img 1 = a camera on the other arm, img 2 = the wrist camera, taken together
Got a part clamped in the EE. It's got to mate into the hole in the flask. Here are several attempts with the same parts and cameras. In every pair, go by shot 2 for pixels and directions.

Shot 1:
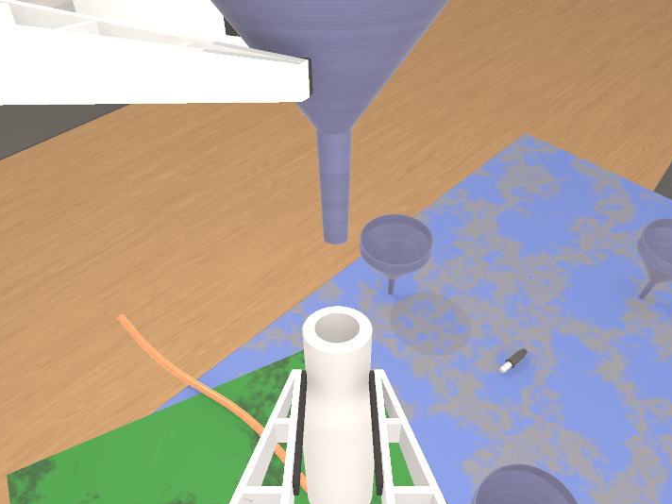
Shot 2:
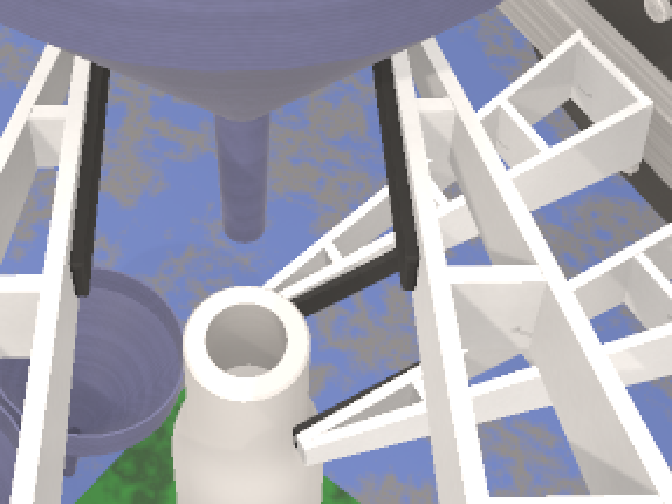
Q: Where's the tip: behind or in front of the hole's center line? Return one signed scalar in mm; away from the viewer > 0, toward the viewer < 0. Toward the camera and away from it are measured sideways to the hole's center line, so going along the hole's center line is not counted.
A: 0.0

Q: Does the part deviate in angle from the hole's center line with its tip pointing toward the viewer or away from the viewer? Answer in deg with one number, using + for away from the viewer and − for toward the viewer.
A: 0

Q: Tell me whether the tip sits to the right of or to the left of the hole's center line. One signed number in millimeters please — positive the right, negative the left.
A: 0.0

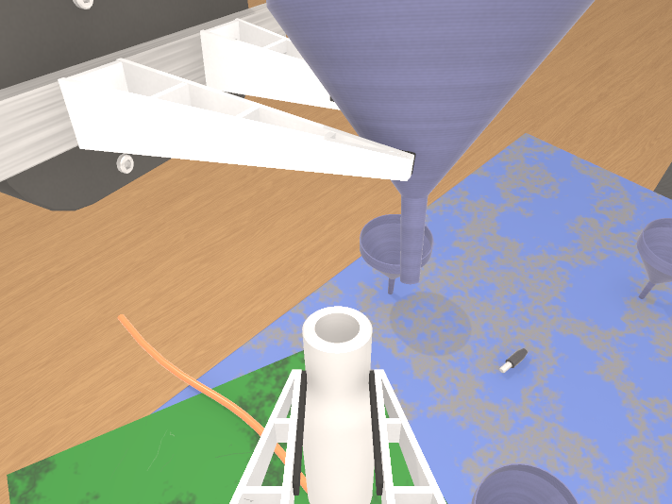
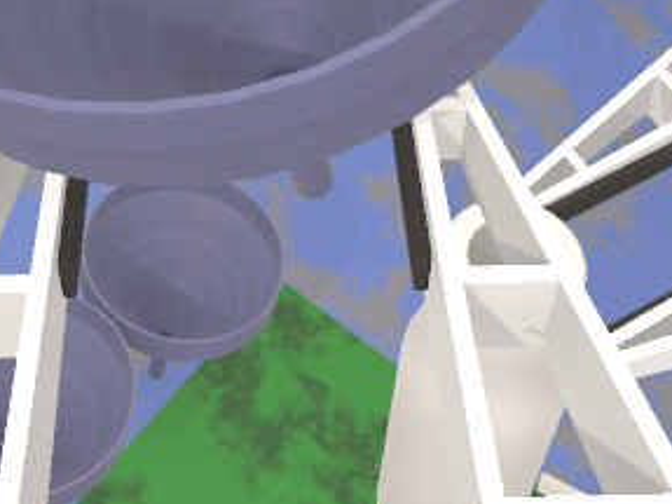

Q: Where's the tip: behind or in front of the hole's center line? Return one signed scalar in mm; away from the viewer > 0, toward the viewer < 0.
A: 4.2

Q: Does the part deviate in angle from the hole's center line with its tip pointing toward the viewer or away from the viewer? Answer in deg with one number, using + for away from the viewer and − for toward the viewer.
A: 8

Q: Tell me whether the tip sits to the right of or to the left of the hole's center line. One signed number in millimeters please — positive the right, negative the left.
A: -24.8

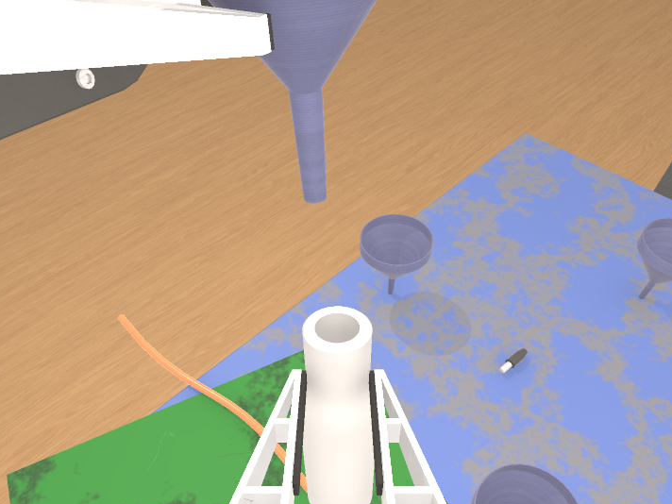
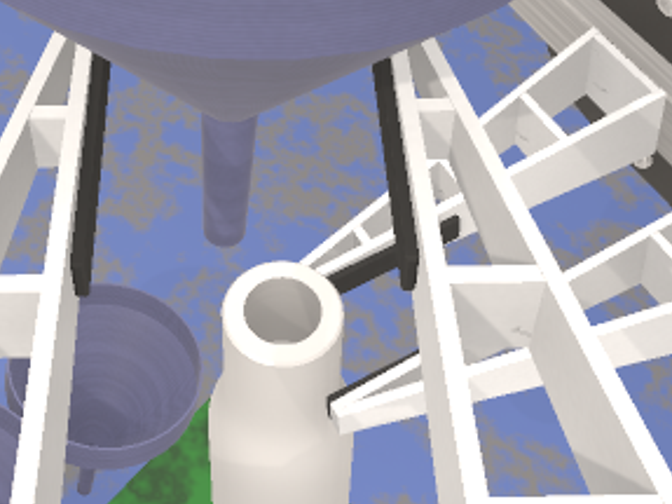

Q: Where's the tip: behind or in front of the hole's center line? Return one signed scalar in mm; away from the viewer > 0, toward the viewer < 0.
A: -8.5

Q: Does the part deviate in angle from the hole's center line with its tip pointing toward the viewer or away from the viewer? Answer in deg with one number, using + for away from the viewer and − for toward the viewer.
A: 1

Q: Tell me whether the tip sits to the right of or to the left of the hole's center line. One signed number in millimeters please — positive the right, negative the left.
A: -7.3

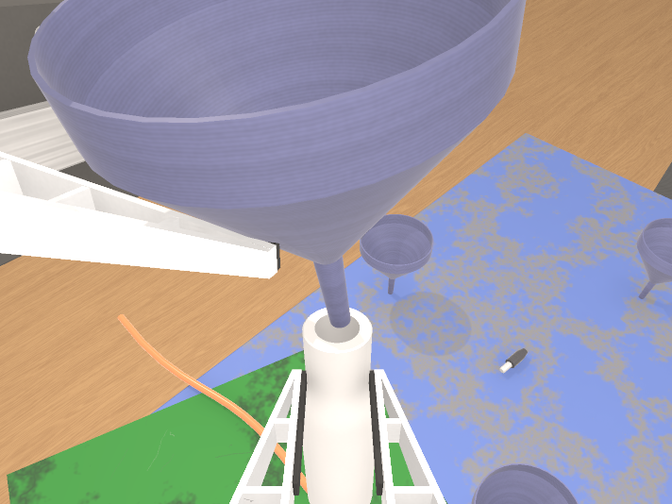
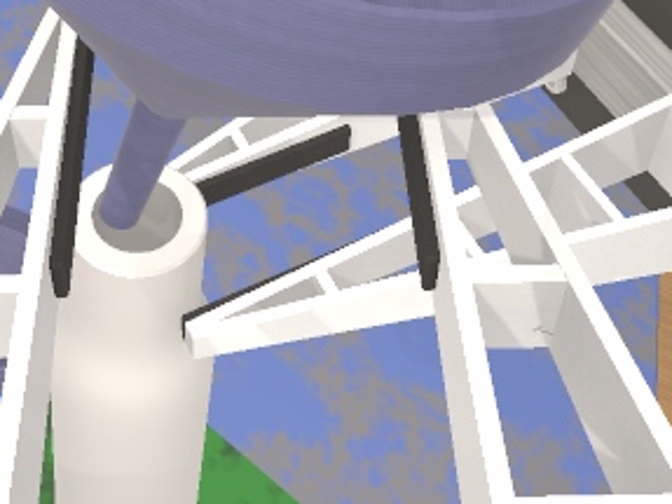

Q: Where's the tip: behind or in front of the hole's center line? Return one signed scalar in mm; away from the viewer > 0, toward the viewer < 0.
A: -0.1

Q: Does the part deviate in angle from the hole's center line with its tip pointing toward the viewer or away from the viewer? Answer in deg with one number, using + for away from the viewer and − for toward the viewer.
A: 2

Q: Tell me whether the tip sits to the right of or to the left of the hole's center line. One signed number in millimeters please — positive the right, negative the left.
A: -2.1

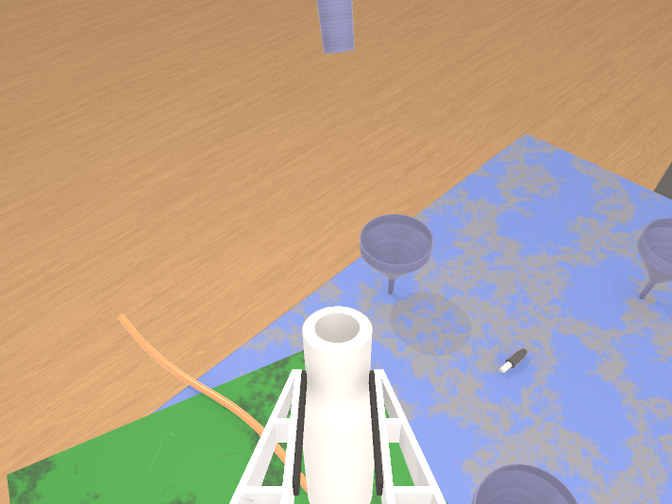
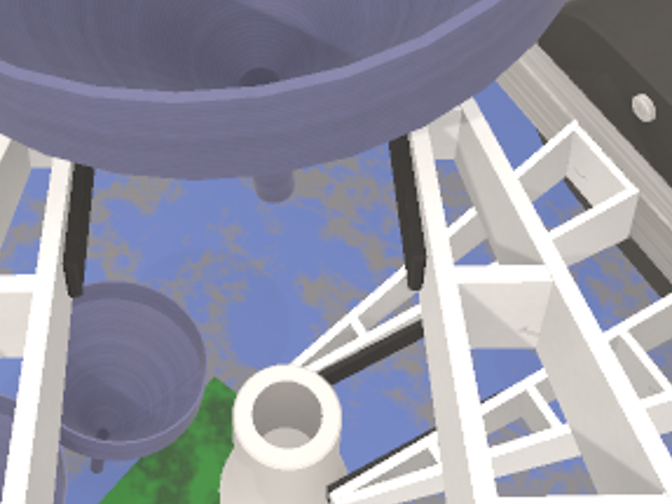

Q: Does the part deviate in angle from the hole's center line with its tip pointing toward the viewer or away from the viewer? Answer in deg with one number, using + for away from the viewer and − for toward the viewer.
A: 8

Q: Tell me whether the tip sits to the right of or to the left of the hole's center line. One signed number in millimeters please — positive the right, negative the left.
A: -2.3
